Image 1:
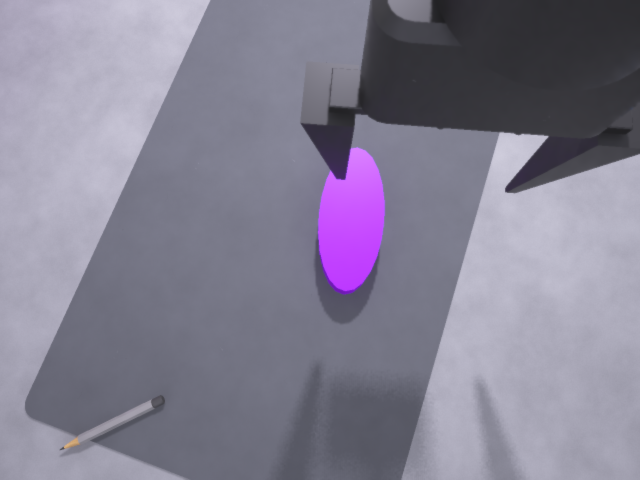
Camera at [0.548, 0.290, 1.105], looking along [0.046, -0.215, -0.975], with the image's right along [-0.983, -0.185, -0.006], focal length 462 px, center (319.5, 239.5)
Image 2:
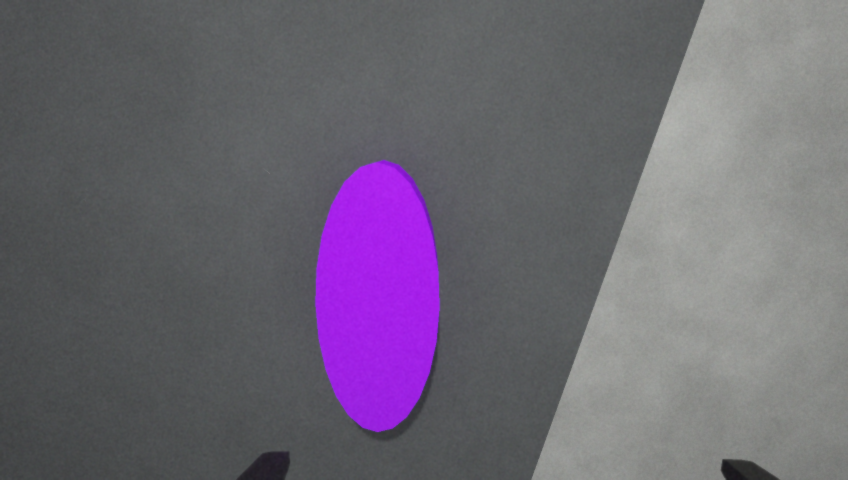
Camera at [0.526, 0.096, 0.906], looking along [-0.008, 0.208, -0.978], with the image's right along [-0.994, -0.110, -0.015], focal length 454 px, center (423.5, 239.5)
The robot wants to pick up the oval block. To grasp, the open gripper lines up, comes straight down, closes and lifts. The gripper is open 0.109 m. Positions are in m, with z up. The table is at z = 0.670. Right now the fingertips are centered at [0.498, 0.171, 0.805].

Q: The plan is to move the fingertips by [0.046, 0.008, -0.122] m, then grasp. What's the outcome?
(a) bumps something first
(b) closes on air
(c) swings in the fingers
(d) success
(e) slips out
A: d

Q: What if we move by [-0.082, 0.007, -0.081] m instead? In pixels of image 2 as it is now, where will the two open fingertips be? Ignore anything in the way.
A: [534, 366] and [788, 370]

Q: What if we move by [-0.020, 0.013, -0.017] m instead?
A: [371, 463] and [741, 469]
